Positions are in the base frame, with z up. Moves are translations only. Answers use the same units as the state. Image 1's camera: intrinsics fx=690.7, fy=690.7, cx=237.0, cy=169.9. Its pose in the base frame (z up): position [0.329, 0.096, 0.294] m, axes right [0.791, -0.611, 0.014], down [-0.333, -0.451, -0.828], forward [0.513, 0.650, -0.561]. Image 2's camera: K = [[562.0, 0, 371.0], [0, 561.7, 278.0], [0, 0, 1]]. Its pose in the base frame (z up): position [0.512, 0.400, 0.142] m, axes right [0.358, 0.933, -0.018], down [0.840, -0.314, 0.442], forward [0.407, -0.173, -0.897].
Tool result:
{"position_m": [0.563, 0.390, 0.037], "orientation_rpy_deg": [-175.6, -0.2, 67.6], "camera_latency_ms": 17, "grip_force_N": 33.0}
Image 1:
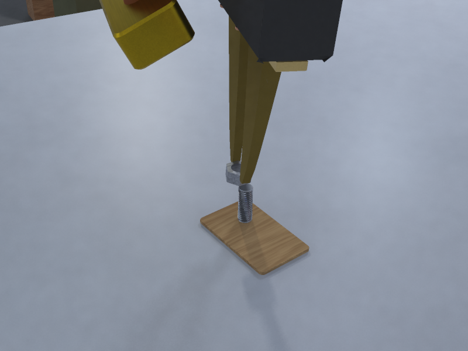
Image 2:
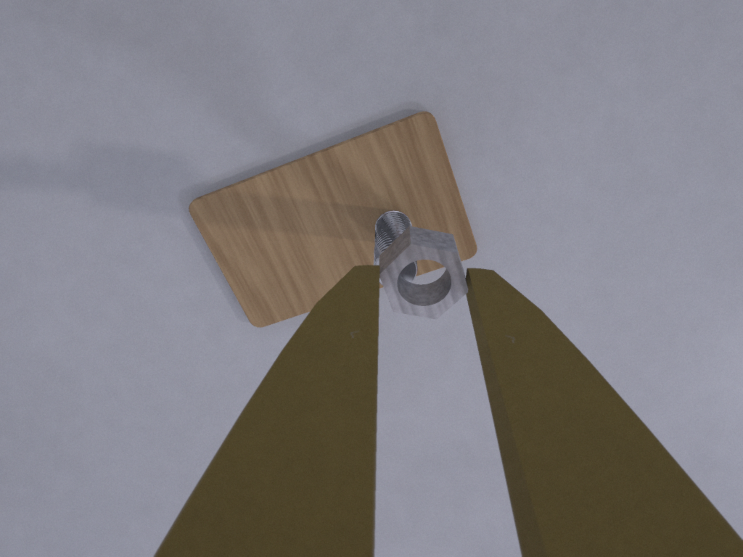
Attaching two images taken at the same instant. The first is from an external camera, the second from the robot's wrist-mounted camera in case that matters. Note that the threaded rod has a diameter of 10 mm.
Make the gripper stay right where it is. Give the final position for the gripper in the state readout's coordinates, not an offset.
[0.563, 0.390, 0.037]
